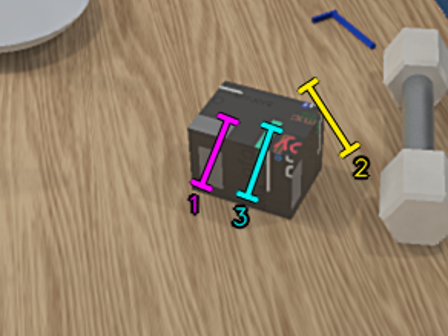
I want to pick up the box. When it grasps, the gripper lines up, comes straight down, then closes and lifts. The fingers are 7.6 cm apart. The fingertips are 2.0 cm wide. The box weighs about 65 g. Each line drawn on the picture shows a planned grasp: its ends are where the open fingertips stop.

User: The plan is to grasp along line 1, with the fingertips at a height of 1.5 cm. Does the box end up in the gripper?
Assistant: Yes
